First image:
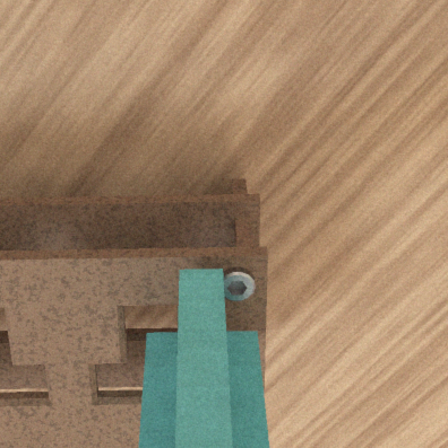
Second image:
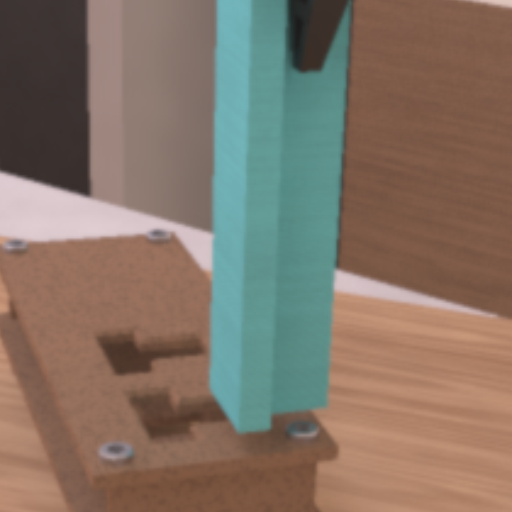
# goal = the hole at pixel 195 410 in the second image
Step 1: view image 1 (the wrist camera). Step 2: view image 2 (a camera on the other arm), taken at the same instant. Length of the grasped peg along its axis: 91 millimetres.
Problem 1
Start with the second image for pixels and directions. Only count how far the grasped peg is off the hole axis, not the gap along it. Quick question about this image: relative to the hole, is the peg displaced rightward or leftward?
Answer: It's displaced rightward.
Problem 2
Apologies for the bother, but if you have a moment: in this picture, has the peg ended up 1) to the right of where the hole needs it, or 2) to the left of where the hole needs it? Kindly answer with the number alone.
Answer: 1
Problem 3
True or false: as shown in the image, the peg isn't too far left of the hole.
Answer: True
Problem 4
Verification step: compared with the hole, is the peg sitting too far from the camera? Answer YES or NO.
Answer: NO
